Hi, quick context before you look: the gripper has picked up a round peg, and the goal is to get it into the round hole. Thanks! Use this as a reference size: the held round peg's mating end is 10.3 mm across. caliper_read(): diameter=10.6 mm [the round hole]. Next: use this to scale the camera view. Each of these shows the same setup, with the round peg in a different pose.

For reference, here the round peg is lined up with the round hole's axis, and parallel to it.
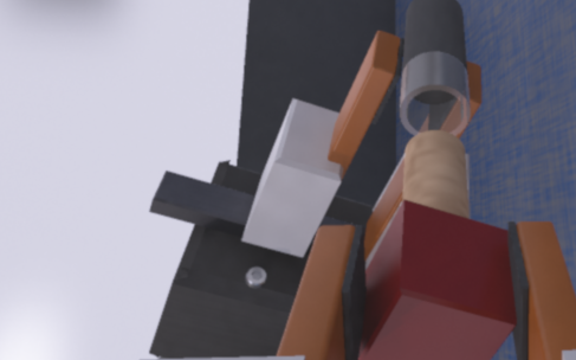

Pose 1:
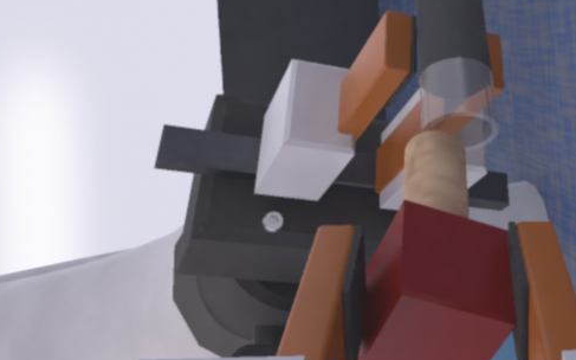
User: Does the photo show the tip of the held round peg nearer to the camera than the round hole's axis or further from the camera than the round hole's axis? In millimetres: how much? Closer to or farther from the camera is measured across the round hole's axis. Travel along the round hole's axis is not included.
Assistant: Further, 3.0 mm

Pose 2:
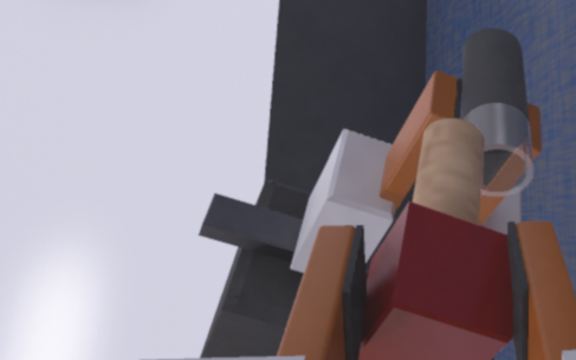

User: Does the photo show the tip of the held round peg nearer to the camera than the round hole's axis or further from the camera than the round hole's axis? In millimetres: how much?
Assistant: Nearer, 9.5 mm

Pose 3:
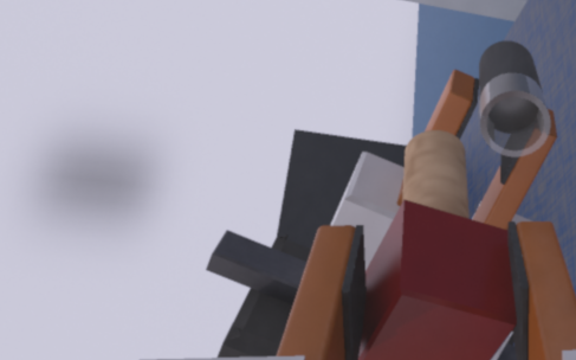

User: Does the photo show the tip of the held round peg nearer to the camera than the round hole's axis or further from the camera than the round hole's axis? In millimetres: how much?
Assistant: Further, 0.7 mm

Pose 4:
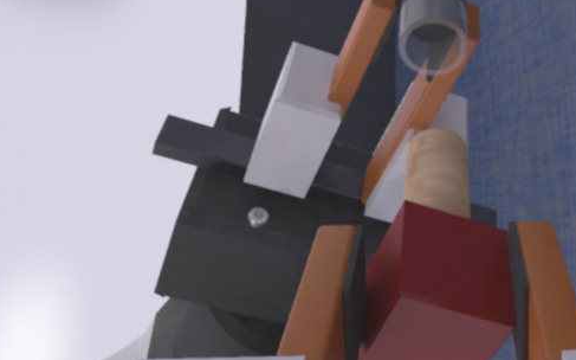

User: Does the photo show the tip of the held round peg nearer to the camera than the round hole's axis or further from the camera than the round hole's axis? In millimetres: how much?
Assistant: Further, 8.6 mm

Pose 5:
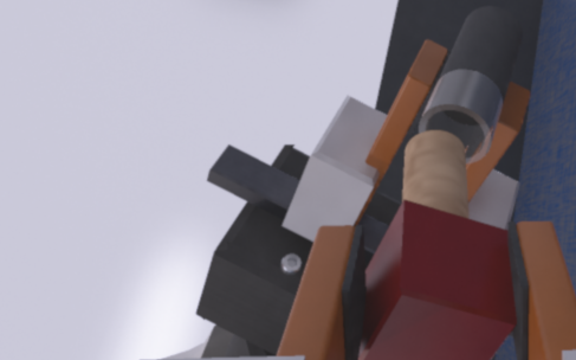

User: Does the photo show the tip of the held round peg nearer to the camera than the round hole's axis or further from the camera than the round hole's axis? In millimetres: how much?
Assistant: Further, 1.8 mm

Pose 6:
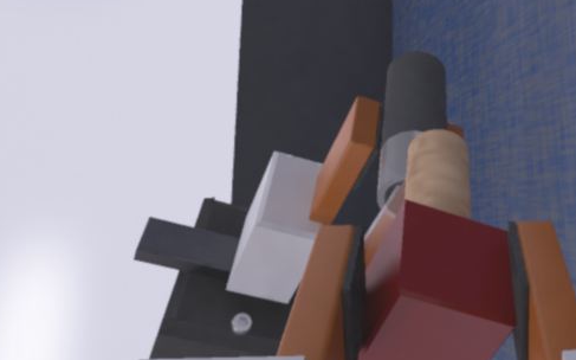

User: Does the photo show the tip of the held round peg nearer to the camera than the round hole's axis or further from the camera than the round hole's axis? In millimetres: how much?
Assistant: Nearer, 12.9 mm

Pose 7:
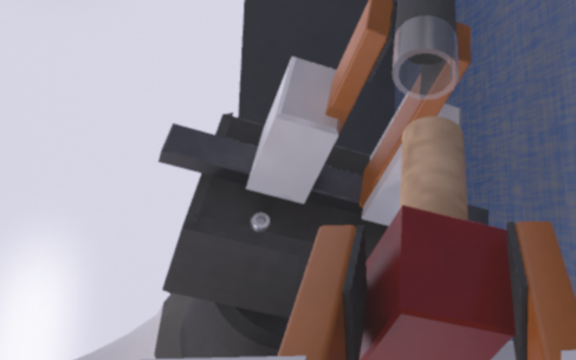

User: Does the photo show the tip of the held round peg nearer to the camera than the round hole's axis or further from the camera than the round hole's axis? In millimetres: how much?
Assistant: Nearer, 3.9 mm
